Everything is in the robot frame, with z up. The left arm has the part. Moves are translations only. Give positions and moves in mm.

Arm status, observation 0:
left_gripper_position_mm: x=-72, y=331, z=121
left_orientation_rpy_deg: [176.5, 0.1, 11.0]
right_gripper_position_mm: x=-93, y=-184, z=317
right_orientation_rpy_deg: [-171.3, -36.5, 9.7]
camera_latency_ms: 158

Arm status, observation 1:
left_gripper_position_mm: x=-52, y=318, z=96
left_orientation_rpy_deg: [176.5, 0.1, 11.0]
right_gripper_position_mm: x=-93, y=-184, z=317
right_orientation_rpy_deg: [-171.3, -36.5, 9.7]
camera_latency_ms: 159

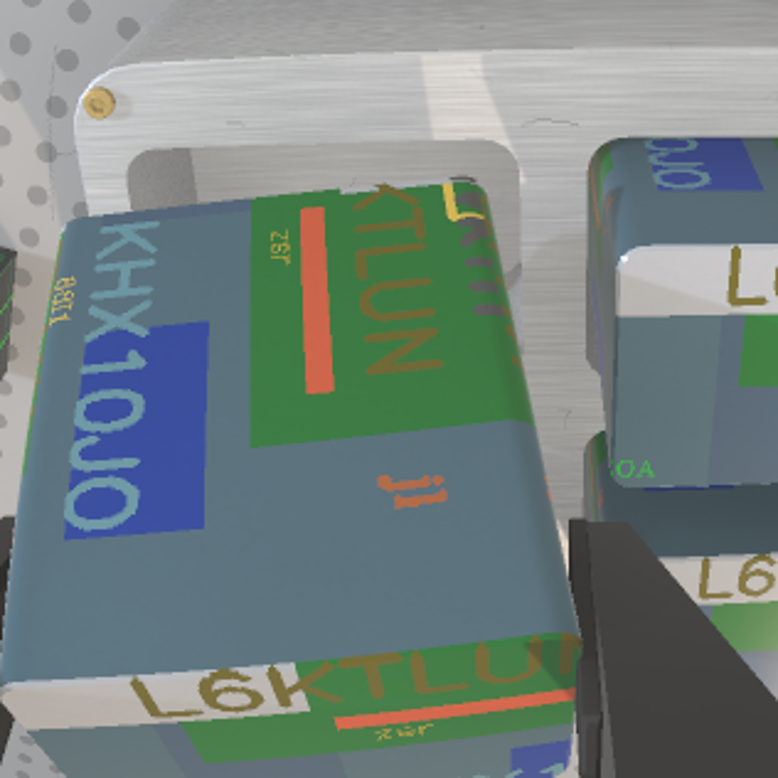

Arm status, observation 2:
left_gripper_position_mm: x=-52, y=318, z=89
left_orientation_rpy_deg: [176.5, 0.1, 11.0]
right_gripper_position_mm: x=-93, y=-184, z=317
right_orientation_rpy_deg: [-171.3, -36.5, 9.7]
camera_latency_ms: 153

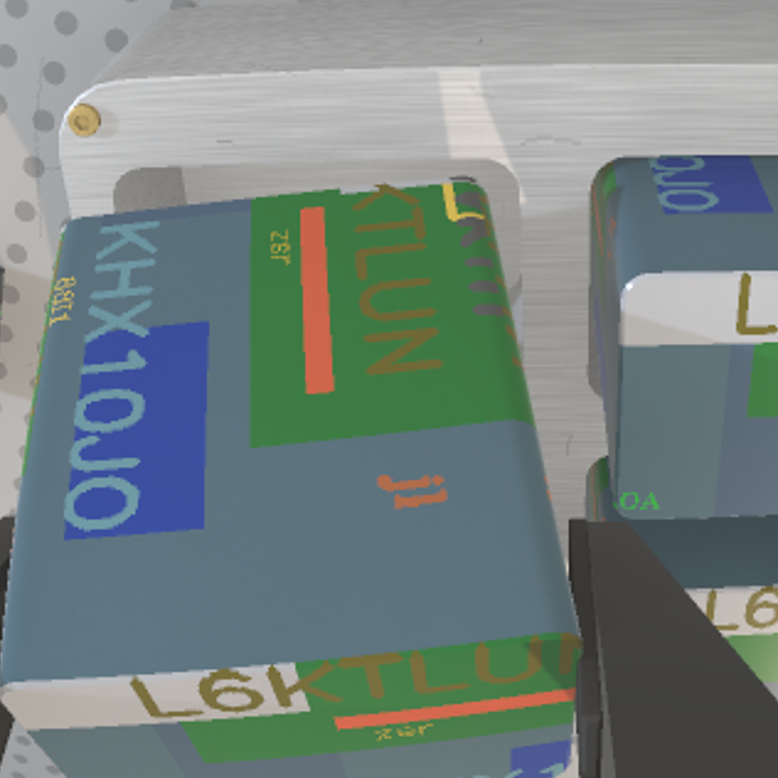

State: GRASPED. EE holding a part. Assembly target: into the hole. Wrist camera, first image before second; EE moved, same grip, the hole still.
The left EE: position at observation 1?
x=-52, y=318, z=96
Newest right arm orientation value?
[-171.3, -36.5, 9.7]
